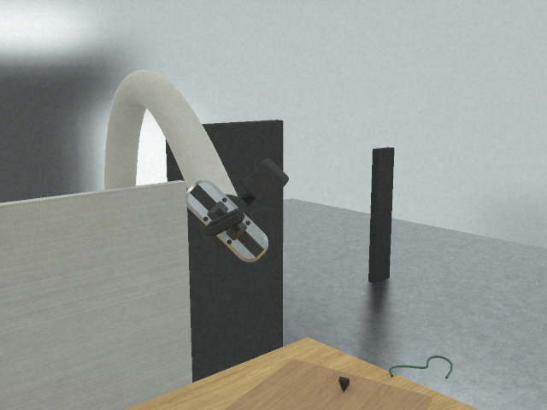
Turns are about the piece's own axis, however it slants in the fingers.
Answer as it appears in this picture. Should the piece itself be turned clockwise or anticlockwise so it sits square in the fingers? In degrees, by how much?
Anticlockwise, 18°
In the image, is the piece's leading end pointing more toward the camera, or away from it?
Toward
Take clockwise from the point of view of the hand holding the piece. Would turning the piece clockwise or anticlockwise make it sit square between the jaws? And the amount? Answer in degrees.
Clockwise, 18°
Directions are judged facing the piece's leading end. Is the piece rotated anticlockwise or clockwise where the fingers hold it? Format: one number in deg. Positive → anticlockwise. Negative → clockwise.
-18
